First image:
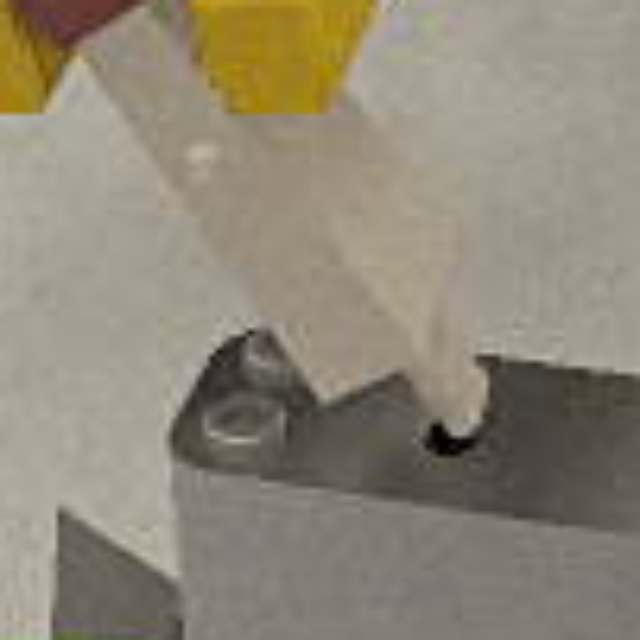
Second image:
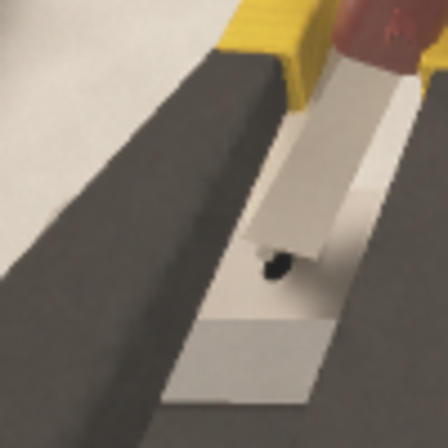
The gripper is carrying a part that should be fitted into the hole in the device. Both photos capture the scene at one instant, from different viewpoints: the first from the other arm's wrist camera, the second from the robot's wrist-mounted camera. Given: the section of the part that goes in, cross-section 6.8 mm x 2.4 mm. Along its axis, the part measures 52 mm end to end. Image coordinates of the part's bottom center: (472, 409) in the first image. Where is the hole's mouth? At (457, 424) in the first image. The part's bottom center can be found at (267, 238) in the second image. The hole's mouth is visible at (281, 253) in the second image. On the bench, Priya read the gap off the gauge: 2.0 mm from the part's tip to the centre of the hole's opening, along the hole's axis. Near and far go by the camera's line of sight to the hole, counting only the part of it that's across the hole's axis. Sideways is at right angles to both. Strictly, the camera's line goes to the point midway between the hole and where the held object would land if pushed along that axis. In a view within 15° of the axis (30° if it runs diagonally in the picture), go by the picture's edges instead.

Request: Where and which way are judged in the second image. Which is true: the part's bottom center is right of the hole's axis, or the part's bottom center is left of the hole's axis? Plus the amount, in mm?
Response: 0.6 mm left
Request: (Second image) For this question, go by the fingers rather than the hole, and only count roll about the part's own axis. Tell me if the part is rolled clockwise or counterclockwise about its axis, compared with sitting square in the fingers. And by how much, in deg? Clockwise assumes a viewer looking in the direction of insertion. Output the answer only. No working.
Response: 7 degrees counterclockwise
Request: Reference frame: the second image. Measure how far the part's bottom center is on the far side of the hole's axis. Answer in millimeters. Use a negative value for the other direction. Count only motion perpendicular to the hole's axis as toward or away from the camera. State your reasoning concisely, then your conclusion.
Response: The second image: bottom at (267, 238), hole at (281, 253)
The first image: bottom at (472, 409), hole at (457, 424)
Let g be the gap along the axis, d the offset away from the second image's camera, and s the offset to the right in the second image
s ≈ -0.6 mm
In the second image it looks 2.4 mm out along the axis: 0.67 g + 0.74 d = 2.4
In the first image it looks 1.0 mm out along the axis: 0.81 g - 0.54 d - 0.22 s = 1.0
Solving: g = 2.0 mm, d = 1.4 mm
Answer: 1.4
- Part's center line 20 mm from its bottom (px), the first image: (303, 196)
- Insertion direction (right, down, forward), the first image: [0.03, 0.77, 0.63]
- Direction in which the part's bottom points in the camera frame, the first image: [0.58, 0.68, 0.46]
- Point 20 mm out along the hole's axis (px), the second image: (224, 142)
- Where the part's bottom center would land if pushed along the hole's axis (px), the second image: (273, 248)
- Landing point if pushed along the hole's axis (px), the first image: (472, 432)
